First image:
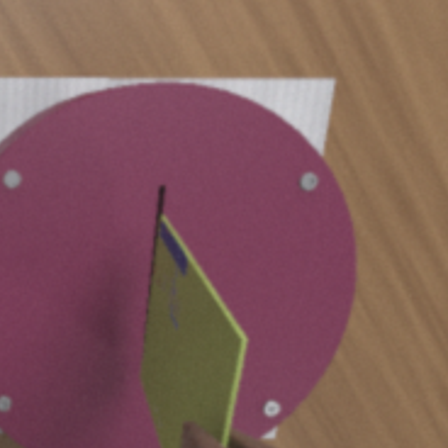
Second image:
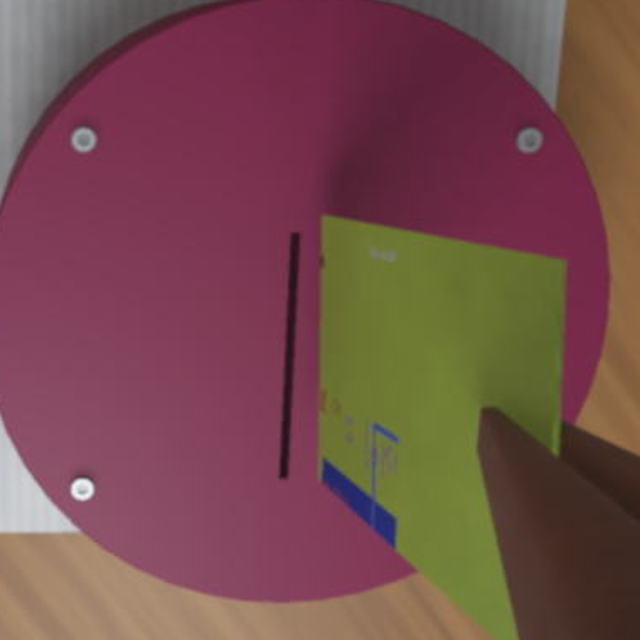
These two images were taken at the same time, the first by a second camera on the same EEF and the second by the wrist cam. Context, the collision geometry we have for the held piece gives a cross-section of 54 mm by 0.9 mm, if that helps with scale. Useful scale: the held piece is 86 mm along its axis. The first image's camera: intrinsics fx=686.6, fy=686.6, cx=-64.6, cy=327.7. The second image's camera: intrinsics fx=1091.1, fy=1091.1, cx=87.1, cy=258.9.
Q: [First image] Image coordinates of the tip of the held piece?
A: [151, 300]
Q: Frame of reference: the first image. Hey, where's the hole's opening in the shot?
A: [153, 271]
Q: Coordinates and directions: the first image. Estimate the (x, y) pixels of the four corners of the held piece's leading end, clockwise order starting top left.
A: [159, 219], [163, 219], [143, 373], [140, 373]
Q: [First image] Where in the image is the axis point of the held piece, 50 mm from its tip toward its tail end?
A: [183, 376]
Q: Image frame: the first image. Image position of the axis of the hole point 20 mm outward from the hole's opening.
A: [172, 286]
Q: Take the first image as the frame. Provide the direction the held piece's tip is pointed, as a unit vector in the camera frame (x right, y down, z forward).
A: [0.12, -0.41, 0.90]
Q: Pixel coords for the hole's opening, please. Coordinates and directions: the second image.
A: [289, 358]
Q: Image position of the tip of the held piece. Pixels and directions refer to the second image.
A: [321, 348]
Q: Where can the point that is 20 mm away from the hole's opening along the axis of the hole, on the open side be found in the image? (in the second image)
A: [310, 390]
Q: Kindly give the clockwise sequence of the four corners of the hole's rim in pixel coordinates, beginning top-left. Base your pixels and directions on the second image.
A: [290, 233], [300, 233], [288, 477], [278, 477]
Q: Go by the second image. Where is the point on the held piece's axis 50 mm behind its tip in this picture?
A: [429, 407]
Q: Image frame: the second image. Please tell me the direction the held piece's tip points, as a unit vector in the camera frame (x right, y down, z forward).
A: [-0.12, -0.10, 0.99]
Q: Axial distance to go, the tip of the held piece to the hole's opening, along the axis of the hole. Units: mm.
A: 12.6 mm
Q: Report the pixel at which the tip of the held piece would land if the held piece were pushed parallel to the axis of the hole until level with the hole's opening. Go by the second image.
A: [307, 330]
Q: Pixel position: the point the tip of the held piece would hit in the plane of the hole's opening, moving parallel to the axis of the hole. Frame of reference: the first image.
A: [140, 290]
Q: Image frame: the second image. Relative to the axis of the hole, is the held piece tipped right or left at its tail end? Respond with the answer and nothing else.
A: Right
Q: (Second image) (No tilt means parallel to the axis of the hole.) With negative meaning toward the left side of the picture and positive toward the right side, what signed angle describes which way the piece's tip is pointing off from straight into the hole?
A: -5°
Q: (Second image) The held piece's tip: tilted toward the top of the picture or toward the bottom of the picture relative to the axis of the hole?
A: Down
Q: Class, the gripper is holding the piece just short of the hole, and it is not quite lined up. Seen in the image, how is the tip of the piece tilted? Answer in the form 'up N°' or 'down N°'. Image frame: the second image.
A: down 7°
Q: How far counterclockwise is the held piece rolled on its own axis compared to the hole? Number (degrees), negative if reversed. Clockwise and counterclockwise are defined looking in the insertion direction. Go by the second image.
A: 0
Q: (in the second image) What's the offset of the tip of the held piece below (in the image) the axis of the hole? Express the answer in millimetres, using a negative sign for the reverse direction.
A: -6.3
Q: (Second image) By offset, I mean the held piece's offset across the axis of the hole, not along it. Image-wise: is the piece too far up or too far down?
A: Too far up
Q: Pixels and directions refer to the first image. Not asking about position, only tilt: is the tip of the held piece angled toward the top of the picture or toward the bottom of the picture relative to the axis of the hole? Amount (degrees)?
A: Up, 7 degrees
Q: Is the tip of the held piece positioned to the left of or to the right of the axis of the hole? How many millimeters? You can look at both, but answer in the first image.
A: Left, 3.6 mm
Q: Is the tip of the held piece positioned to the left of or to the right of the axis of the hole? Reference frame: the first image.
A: Left
